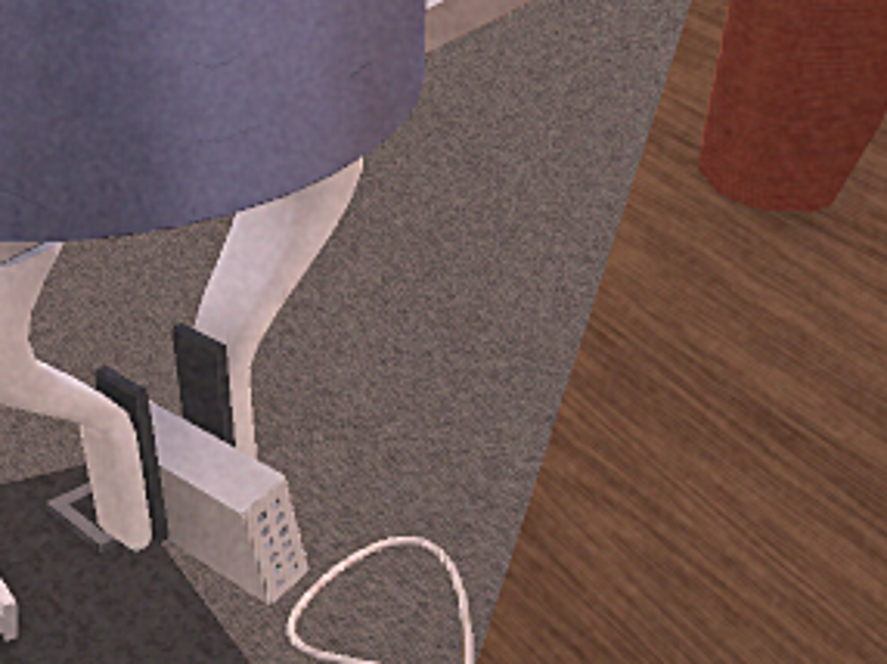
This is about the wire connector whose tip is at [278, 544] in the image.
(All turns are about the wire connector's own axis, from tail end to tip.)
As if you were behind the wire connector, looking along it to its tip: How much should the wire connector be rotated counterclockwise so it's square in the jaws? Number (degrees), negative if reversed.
11
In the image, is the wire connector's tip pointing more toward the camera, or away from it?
toward
